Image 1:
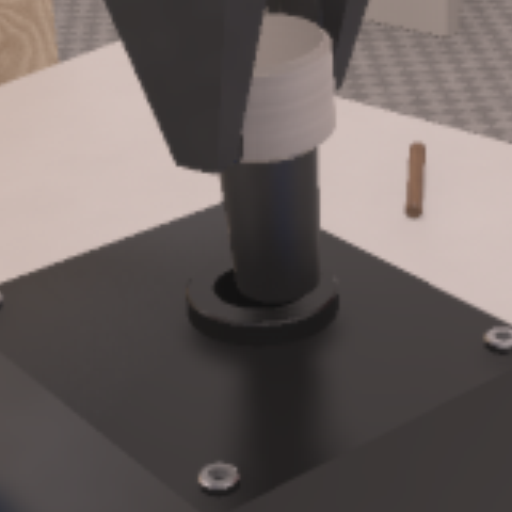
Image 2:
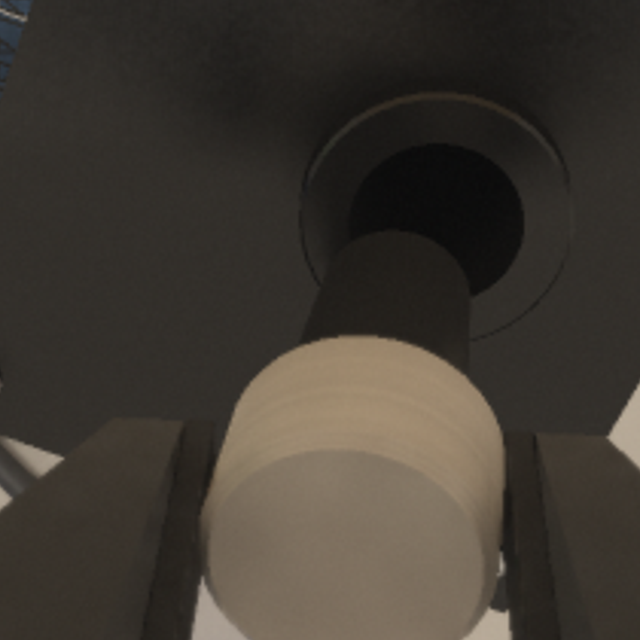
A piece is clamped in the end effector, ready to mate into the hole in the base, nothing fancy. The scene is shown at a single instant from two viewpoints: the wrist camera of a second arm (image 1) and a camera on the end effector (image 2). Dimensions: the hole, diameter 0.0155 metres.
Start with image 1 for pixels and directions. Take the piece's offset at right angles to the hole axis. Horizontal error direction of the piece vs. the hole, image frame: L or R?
R
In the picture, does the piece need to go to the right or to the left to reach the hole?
It needs to go to the left.
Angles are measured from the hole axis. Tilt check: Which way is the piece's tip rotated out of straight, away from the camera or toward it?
The tip is rotated 4° away from the camera.
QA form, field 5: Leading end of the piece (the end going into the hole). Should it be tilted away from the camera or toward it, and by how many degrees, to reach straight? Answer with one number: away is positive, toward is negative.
-4°
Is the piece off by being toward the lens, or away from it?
Toward the lens, 5.6 mm.
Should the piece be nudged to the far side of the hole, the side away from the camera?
Yes
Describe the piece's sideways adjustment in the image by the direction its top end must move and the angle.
Right, 2°
